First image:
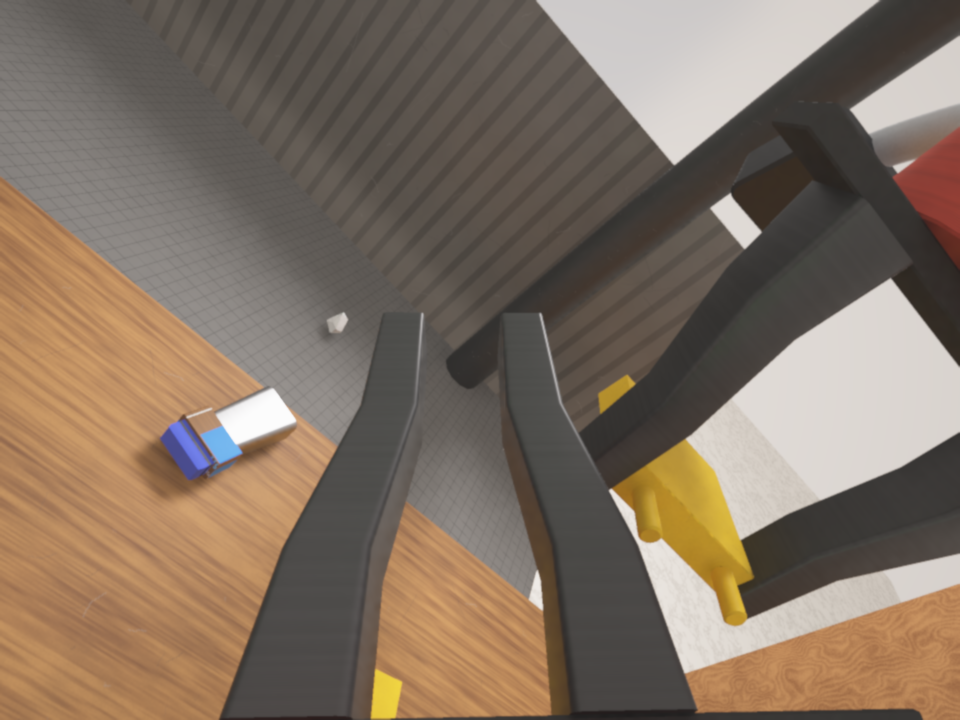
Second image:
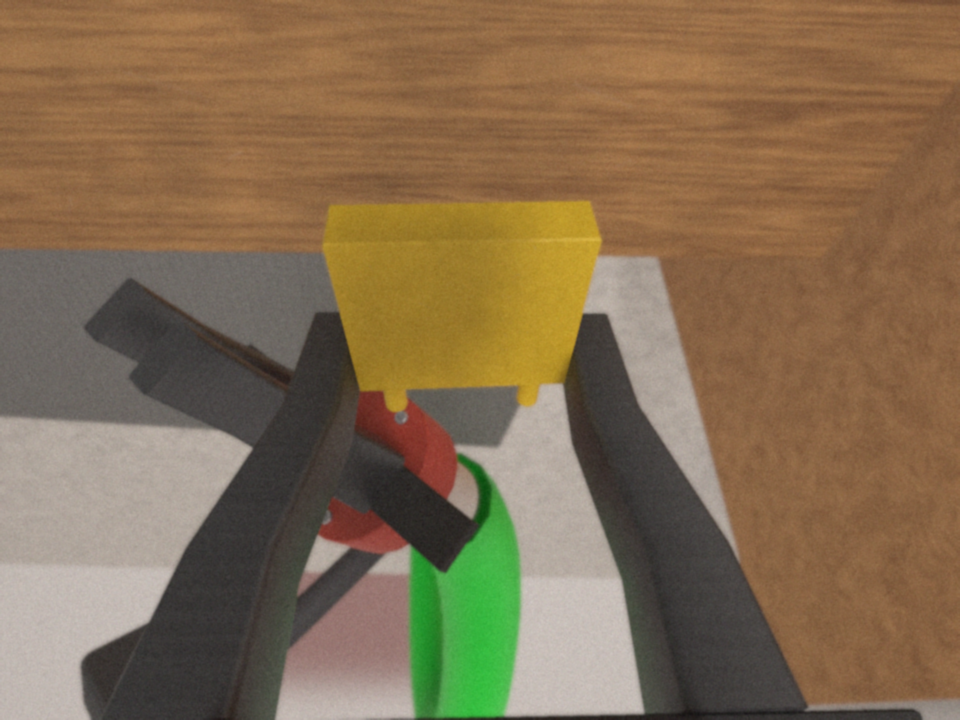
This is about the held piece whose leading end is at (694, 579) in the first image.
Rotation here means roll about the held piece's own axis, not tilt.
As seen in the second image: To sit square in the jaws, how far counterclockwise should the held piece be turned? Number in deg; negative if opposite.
-3
